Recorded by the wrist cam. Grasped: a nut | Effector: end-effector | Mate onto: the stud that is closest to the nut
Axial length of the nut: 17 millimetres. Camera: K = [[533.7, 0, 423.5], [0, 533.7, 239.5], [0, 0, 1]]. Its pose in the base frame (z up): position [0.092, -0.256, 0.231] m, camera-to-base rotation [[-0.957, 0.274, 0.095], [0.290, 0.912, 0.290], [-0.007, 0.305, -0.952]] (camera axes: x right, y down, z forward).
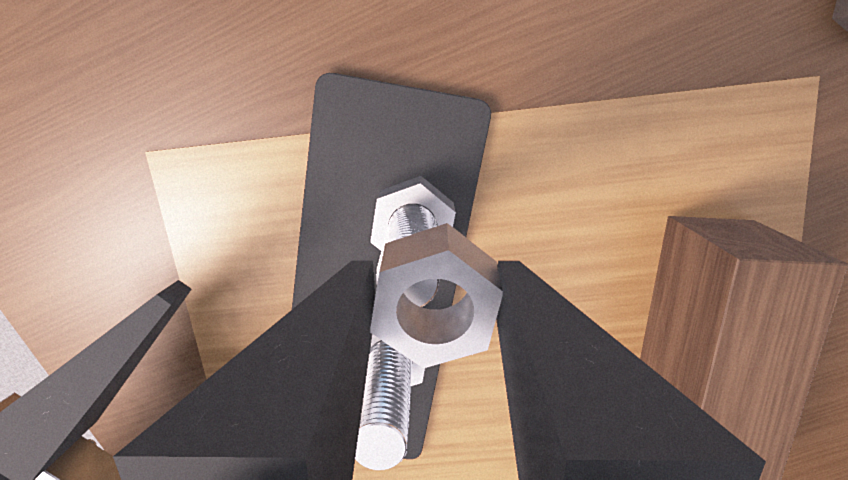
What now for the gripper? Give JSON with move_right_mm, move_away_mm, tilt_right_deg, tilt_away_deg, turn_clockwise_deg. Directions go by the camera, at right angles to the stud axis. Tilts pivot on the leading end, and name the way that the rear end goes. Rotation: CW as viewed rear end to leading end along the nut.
{"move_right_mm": -8.2, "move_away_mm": 3.8, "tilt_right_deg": 0, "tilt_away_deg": -8, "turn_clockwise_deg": 0}

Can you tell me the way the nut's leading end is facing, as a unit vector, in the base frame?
[-0.05, -0.13, -0.99]

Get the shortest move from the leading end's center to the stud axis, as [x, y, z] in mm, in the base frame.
[9.0, 1.0, 0.0]

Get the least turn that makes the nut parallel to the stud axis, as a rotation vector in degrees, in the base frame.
[7, -3, 0]

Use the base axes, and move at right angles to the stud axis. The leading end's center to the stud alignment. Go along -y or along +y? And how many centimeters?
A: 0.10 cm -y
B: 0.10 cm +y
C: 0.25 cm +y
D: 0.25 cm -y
B

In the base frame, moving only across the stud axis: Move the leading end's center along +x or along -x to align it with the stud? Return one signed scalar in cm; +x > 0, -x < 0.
0.90
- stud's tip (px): x=407, y=281
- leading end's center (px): x=435, y=280
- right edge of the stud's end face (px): x=437, y=282
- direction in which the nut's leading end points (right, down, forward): [0.02, -0.43, 0.90]
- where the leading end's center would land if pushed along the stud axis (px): x=434, y=270
